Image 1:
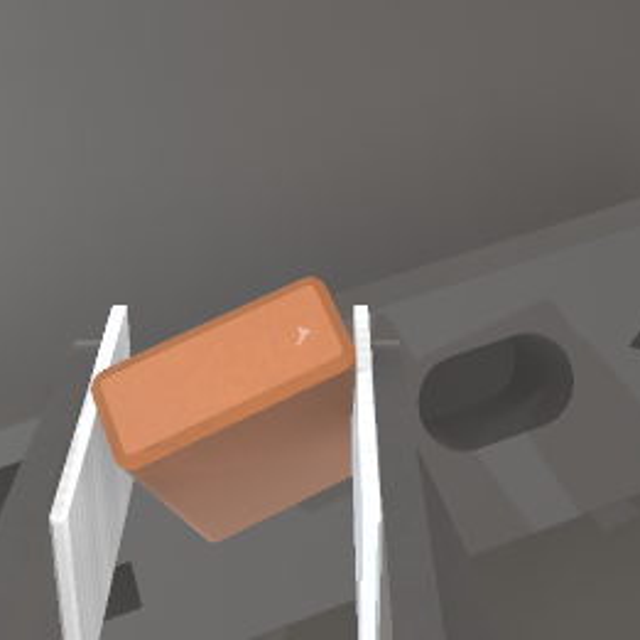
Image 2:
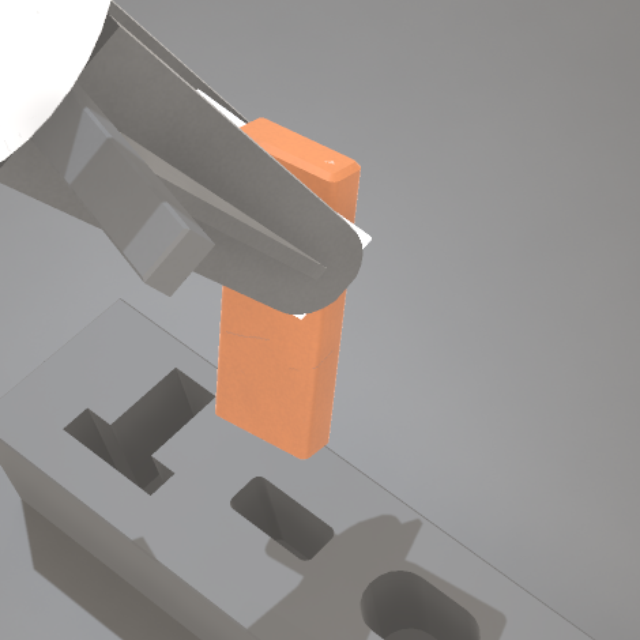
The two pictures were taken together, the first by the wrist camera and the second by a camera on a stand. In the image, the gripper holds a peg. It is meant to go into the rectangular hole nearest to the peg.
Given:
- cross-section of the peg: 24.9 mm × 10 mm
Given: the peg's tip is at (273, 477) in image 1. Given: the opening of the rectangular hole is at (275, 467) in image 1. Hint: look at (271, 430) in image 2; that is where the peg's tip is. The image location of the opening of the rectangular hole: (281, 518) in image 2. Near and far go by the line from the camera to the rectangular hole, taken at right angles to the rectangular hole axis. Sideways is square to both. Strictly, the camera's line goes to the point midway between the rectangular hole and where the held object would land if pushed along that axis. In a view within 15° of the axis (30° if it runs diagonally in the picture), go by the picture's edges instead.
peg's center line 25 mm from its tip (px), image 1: (259, 448)
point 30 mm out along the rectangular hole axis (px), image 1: (301, 510)
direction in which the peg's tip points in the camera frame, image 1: [0.03, 0.48, 0.88]
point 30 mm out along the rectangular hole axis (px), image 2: (261, 452)
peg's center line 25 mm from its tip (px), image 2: (279, 338)
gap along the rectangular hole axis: 29.3 mm
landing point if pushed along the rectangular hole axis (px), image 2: (290, 495)
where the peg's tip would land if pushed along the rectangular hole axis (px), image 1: (252, 440)
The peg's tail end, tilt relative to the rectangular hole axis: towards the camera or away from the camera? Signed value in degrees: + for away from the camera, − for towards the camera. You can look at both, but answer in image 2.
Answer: +16.7
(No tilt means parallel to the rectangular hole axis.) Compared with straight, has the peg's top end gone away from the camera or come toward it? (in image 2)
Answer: Away
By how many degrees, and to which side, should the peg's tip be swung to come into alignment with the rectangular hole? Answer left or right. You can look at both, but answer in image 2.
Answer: 16.2 degrees, right
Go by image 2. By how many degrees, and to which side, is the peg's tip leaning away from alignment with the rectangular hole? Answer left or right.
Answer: 16.2 degrees, left
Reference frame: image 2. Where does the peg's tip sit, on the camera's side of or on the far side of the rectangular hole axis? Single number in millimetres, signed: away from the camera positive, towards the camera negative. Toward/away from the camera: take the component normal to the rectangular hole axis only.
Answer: +5.3
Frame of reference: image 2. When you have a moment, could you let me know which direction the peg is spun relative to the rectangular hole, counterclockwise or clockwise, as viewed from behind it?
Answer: Counterclockwise
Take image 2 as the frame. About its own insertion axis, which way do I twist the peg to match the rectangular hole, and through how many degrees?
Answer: Clockwise, through 7.0 degrees.
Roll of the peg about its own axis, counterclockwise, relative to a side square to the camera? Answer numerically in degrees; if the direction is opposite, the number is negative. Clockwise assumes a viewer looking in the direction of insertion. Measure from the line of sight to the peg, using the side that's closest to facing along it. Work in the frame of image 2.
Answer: -34.4
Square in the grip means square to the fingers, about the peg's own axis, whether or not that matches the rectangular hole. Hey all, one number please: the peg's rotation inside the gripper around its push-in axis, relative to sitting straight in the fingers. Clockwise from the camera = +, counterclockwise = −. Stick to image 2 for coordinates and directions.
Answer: -24.7°
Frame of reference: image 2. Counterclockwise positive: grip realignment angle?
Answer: -24.7°
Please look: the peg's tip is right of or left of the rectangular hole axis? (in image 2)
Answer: right
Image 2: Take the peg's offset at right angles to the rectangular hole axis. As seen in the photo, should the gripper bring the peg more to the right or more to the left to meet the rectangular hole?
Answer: It should bring it more to the left.
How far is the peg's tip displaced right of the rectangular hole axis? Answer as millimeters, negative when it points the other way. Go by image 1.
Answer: -4.2
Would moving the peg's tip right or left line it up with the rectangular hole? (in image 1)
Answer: right
